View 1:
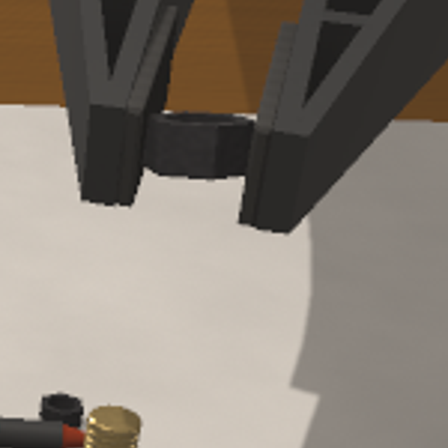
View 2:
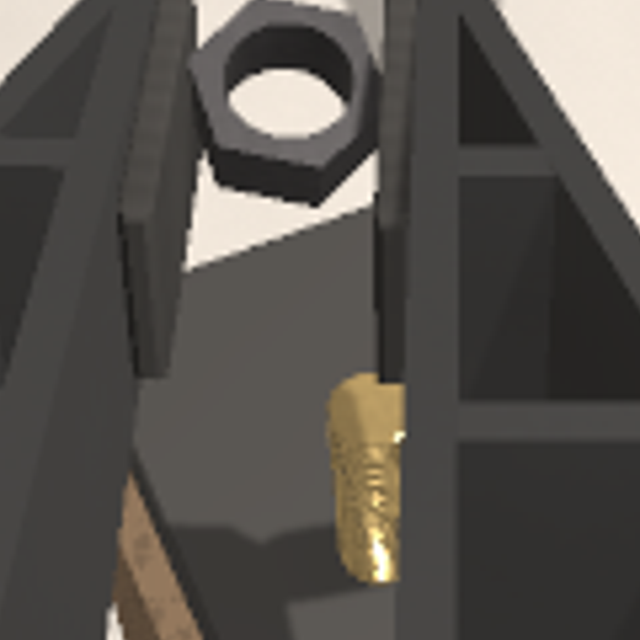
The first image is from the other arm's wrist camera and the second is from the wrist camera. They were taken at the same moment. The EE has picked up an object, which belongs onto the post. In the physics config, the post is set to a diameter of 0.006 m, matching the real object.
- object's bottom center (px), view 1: (196, 171)
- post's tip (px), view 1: (115, 417)
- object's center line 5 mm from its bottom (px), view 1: (200, 119)
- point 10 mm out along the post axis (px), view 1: (129, 333)
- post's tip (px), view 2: (372, 408)
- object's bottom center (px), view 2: (284, 124)
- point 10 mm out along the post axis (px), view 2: (367, 324)
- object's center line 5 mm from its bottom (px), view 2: (288, 80)
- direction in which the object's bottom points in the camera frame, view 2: [-0.10, 0.60, 0.79]
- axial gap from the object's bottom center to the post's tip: 29 mm
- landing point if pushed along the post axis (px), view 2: (310, 395)
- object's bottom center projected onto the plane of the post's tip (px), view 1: (150, 428)
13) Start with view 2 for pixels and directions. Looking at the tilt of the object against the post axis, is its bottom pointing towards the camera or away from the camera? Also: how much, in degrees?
away, 11°
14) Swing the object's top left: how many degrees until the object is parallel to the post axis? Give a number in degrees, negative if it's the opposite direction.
+5
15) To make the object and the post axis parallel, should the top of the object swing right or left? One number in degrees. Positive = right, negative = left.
-5
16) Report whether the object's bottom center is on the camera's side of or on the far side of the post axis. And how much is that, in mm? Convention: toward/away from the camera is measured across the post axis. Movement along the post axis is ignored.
far side, 1 mm
